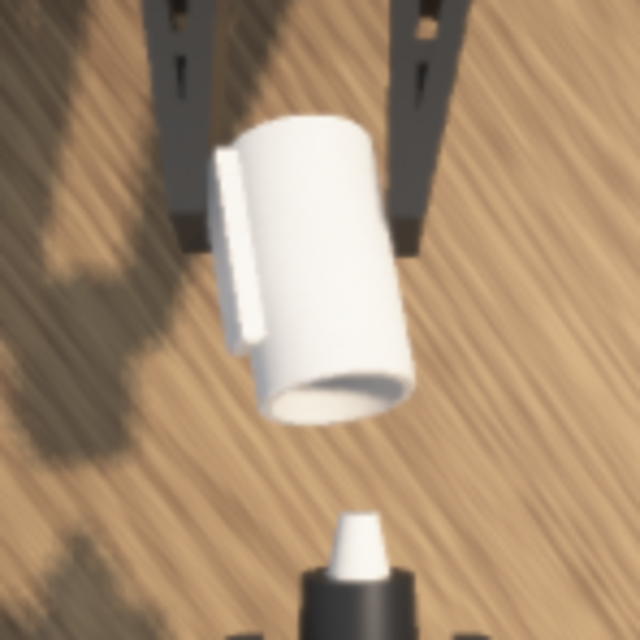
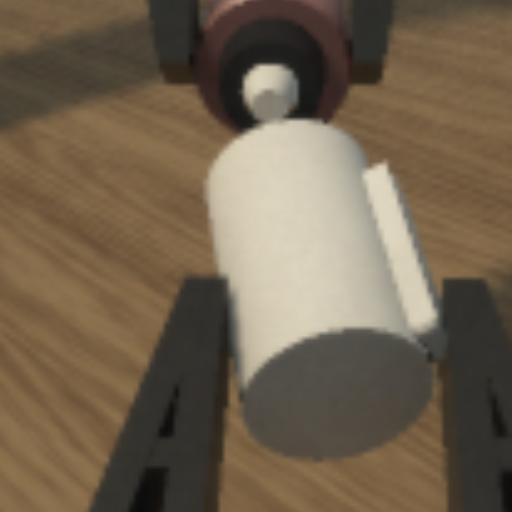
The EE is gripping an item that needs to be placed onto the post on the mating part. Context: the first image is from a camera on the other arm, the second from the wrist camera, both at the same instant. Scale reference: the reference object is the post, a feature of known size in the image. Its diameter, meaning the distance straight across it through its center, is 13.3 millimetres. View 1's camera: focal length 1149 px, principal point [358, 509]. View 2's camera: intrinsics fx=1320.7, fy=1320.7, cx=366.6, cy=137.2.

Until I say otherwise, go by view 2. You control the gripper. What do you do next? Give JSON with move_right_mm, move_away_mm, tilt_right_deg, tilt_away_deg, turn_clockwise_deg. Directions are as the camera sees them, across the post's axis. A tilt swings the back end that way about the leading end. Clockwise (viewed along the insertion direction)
{"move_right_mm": -2.5, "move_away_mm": -4.7, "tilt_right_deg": -11, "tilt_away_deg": -20, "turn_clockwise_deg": 0}
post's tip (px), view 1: [358, 513]
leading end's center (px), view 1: [338, 400]
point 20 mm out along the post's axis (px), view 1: [358, 320]
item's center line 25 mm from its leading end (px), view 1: [303, 193]
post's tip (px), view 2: [269, 107]
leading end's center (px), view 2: [287, 183]
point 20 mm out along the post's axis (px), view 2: [264, 165]
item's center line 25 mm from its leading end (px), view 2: [330, 360]
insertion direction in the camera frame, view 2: [-0.04, -0.31, 0.95]
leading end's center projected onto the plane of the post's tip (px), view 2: [289, 148]
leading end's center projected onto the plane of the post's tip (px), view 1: [338, 507]
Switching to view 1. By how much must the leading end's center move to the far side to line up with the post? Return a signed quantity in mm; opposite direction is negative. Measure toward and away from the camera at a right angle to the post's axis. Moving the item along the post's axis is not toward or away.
-4.9
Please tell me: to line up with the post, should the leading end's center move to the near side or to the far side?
near side
